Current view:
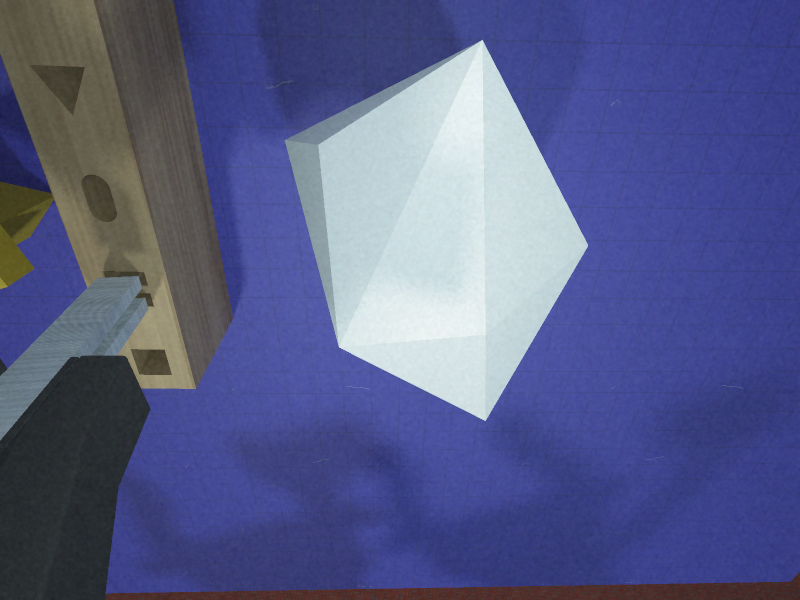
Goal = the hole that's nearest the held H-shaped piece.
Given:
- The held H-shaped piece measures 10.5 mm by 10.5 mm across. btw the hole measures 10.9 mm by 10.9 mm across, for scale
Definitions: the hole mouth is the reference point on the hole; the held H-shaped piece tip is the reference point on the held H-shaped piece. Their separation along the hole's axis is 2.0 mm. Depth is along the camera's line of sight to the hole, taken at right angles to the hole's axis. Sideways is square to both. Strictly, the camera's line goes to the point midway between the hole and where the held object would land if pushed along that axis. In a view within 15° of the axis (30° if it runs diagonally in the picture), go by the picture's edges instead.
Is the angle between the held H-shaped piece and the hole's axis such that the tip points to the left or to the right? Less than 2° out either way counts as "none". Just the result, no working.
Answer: Left
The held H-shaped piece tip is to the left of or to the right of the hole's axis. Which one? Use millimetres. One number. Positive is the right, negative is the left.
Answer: -0.1
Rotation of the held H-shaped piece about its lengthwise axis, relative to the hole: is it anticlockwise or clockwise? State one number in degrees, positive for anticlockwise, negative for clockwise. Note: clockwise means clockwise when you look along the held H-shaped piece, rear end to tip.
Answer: +1
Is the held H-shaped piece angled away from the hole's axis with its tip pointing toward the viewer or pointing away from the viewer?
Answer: Away
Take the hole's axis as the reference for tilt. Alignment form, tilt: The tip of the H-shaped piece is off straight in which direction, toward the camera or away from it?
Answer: The tip is off straight by 6° away from the camera.
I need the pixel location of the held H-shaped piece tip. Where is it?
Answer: [124, 293]
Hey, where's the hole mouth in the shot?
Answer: [128, 289]
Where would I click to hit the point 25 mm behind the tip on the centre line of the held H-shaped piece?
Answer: [81, 345]
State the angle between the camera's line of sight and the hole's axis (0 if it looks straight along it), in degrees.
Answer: 41°
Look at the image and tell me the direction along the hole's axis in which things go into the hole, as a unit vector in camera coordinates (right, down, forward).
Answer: [-0.03, -0.52, 0.85]
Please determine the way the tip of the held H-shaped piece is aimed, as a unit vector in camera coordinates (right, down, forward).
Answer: [-0.14, -0.50, 0.86]
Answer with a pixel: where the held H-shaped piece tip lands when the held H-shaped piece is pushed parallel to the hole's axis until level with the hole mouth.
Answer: [127, 289]
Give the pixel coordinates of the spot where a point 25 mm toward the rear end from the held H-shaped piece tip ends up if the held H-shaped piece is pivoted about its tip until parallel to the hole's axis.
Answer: [69, 348]
